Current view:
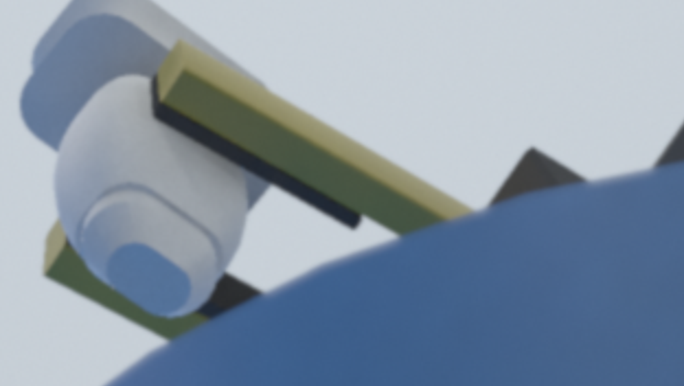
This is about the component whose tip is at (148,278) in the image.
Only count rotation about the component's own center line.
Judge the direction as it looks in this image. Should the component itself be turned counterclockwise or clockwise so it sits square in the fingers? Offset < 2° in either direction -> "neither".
counterclockwise
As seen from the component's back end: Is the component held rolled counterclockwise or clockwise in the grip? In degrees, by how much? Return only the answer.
5.3° counterclockwise
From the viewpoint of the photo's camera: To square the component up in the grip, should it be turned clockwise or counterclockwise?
counterclockwise
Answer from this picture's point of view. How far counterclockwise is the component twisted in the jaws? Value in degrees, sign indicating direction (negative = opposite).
-5.3
